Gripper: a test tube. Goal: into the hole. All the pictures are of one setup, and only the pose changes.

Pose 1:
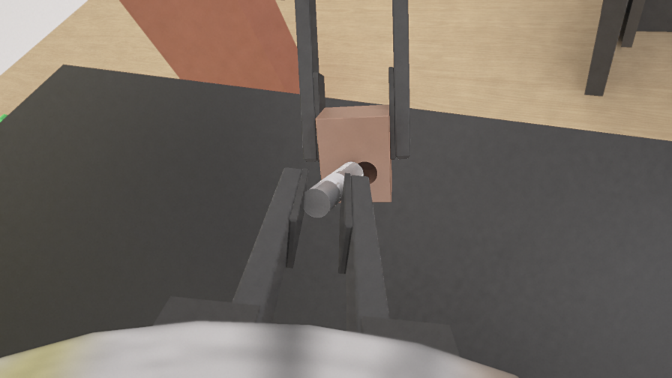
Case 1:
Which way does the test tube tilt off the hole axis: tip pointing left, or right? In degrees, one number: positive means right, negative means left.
11
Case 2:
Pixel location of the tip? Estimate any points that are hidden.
(352, 172)
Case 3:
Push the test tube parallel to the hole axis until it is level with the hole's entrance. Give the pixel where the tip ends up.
(352, 172)
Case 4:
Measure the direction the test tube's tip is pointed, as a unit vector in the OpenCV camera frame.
[0.32, -0.27, 0.91]

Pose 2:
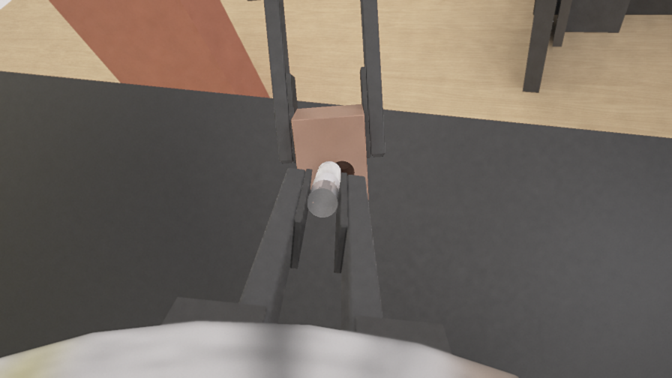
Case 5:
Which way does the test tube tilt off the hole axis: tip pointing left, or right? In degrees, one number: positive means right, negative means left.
1
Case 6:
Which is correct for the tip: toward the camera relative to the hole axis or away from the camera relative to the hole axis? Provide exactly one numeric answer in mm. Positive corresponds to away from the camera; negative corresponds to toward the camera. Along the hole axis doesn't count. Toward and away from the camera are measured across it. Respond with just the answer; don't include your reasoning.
-0.1
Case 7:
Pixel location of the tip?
(329, 172)
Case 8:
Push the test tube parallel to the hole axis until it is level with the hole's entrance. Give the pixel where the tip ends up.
(329, 171)
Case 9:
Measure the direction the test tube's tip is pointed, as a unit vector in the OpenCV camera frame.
[0.04, -0.27, 0.96]

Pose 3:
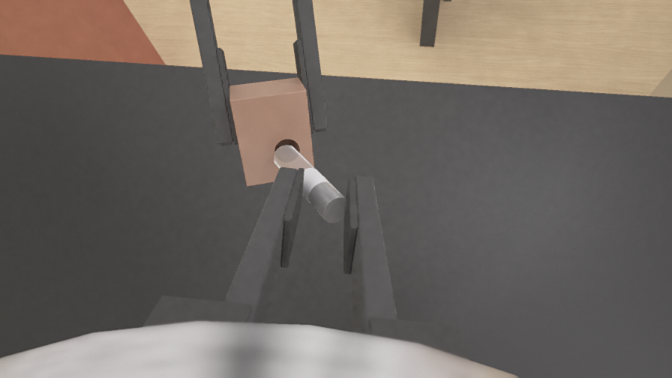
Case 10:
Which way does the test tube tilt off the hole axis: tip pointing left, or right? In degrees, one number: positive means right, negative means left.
-16
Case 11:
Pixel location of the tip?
(284, 155)
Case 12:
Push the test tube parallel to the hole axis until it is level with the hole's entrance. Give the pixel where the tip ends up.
(283, 151)
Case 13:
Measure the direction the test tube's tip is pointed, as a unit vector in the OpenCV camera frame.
[-0.50, -0.49, 0.72]

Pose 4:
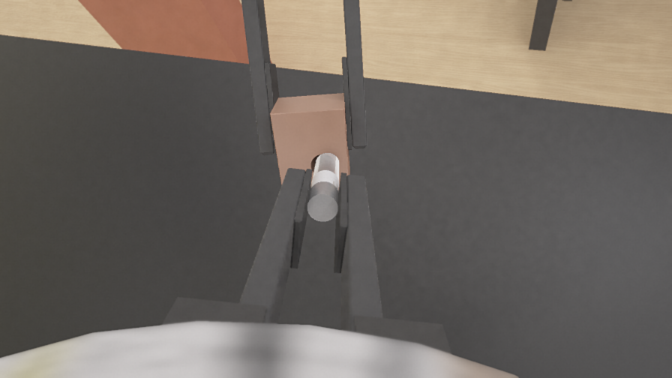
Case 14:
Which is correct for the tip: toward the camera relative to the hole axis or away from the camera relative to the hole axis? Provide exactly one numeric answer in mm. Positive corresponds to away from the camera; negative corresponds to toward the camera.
-1.6
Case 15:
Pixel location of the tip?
(327, 163)
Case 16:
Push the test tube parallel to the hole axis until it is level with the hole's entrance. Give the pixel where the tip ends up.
(327, 162)
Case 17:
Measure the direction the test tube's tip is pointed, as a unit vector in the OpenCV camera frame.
[0.02, -0.40, 0.92]

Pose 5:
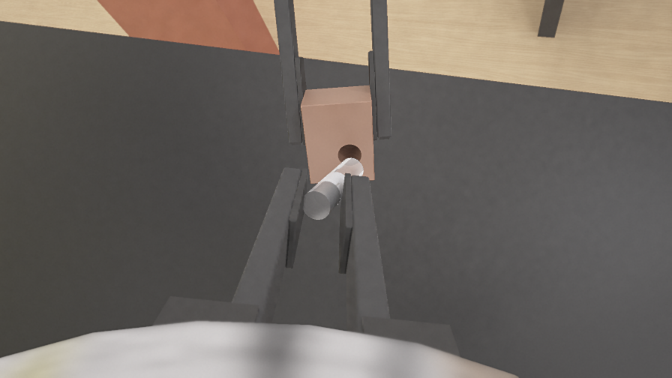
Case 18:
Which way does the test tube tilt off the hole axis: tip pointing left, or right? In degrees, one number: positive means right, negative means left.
16
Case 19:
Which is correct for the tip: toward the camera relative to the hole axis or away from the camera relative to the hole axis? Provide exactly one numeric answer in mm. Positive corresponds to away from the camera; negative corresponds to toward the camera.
0.6
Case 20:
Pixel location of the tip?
(352, 168)
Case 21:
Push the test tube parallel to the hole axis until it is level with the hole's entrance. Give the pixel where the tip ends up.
(352, 156)
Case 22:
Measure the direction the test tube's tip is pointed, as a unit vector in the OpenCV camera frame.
[0.31, -0.32, 0.89]

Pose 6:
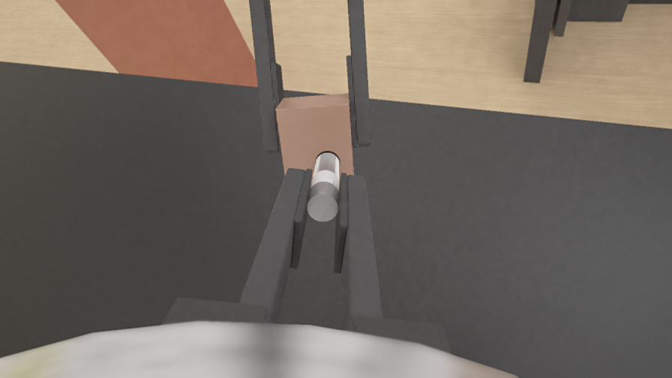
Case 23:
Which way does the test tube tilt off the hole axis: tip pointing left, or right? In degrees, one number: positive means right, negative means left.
0
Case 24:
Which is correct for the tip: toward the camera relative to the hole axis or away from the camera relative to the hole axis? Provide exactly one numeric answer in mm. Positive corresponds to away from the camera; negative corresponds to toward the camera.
0.0
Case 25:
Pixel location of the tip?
(327, 163)
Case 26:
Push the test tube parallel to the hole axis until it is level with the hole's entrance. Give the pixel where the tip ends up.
(327, 162)
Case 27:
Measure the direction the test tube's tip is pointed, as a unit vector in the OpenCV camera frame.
[0.02, -0.40, 0.92]

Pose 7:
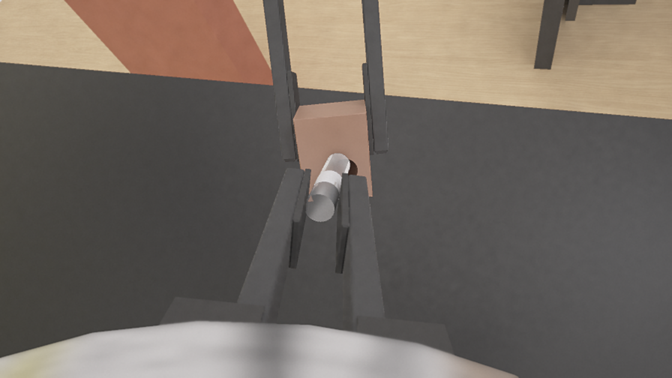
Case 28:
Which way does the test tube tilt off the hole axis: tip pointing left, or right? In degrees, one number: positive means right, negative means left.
7
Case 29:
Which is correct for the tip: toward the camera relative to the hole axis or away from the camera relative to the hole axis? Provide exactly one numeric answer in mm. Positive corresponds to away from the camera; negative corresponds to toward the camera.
-3.4
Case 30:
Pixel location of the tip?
(338, 163)
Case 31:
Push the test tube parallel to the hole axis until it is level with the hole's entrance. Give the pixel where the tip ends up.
(338, 163)
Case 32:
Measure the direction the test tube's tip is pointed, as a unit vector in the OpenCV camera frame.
[0.15, -0.39, 0.91]

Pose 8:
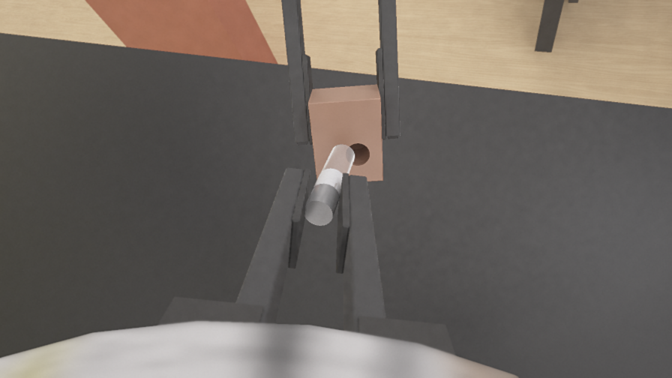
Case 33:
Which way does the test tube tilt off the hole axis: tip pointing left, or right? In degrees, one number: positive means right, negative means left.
11
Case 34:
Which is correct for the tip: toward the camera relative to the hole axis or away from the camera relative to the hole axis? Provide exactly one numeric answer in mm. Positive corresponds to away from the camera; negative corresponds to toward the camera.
-3.6
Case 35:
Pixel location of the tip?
(343, 154)
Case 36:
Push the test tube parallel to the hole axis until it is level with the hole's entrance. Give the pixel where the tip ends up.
(343, 147)
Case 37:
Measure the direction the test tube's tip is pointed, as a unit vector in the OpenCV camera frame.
[0.21, -0.52, 0.83]
